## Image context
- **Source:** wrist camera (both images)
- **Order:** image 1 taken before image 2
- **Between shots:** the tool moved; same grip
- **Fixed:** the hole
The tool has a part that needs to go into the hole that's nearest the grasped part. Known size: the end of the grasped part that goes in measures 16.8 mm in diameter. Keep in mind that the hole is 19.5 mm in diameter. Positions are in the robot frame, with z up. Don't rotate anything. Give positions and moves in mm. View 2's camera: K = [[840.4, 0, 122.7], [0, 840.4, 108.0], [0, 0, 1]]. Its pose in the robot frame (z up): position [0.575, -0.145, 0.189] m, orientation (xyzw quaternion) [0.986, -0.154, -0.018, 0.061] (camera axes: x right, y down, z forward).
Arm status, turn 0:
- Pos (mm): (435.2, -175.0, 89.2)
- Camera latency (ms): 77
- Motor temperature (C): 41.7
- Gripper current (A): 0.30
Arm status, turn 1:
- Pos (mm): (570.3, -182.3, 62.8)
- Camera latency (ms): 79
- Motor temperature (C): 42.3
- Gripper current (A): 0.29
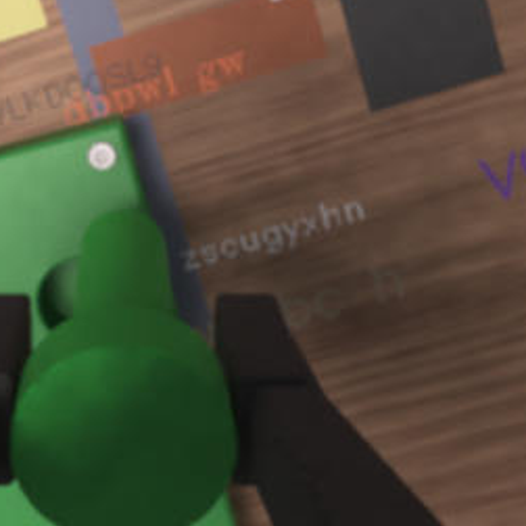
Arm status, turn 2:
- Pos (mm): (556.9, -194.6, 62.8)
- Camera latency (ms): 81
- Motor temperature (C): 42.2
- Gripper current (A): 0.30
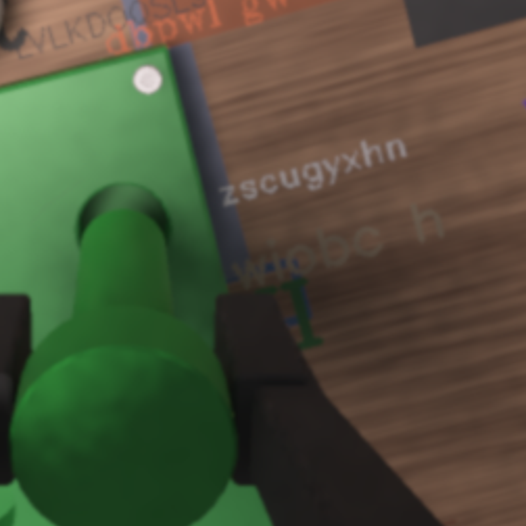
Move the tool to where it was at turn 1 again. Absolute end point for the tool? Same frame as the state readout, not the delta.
(570.3, -182.3, 62.8)
